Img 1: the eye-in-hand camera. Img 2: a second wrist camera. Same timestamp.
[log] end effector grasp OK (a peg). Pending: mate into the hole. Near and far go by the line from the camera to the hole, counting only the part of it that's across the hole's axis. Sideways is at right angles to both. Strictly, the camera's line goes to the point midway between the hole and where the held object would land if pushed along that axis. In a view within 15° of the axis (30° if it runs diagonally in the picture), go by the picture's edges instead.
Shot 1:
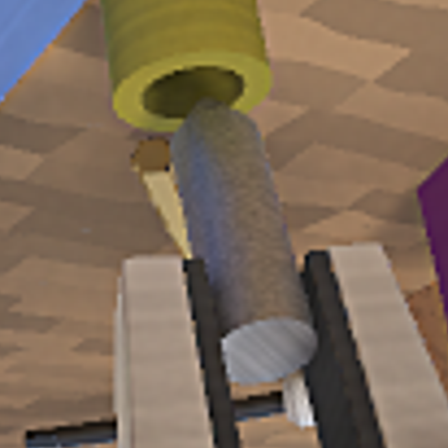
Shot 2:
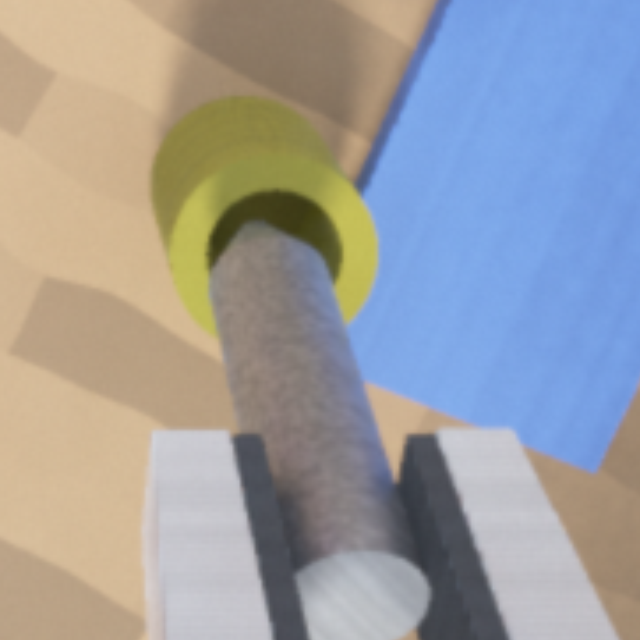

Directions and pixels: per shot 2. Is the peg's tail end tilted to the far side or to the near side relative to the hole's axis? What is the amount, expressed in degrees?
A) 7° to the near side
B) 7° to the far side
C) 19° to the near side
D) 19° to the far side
D

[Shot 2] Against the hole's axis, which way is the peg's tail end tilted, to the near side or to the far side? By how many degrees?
far side, 19°

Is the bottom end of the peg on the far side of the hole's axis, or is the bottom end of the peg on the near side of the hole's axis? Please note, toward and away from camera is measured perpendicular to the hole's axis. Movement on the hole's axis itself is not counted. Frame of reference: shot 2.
near side

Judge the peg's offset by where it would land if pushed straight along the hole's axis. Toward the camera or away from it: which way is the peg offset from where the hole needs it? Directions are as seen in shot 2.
Toward
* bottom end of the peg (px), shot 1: (206, 106)
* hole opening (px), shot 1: (192, 93)
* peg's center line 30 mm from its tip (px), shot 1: (249, 284)
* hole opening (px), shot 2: (274, 255)
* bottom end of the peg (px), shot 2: (254, 233)
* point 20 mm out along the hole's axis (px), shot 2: (318, 351)
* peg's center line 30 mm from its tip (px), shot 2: (324, 494)
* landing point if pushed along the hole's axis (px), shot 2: (253, 230)
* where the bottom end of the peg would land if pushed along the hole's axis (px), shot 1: (205, 102)

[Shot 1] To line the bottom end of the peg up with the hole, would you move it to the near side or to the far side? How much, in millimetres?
near side, 2.9 mm
